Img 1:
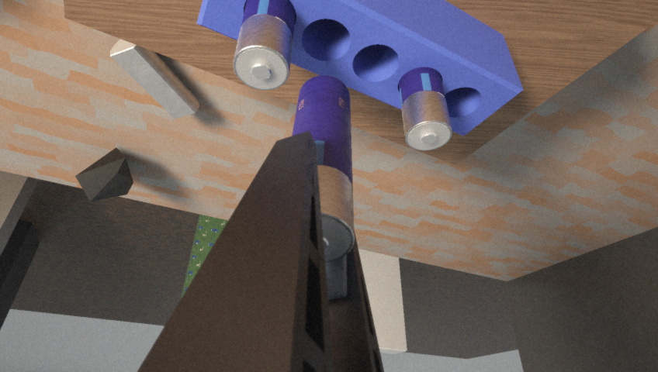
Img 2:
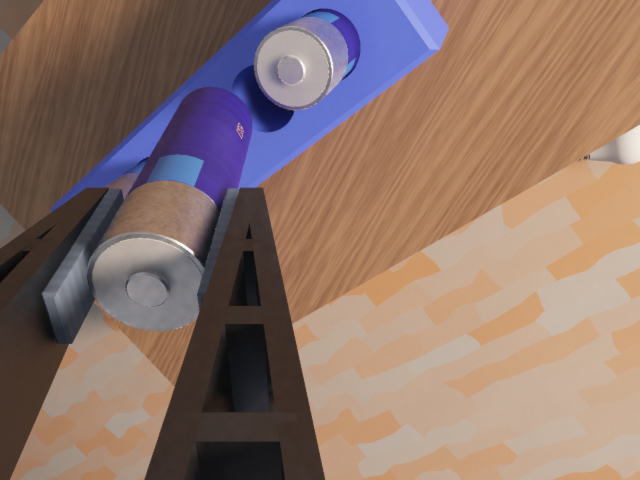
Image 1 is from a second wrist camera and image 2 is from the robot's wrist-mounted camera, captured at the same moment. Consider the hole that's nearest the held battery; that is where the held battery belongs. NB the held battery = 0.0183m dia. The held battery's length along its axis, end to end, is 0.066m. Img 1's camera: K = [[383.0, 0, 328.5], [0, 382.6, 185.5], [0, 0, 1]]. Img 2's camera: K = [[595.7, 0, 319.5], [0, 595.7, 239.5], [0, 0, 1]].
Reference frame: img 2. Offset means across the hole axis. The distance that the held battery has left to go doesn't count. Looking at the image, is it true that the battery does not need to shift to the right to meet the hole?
No
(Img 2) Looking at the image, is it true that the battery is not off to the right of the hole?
Yes
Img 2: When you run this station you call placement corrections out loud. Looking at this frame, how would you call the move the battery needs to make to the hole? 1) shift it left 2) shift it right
2
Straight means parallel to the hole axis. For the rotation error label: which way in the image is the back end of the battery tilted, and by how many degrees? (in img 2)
Right, 14°
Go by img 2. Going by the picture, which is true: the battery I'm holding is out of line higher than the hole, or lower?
higher
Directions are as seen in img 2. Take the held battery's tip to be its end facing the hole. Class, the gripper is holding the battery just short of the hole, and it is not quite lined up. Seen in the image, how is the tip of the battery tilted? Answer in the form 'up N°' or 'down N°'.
up 5°
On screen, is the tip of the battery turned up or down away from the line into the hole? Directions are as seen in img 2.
up
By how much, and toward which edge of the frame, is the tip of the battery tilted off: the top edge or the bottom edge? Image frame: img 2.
5° toward the top edge
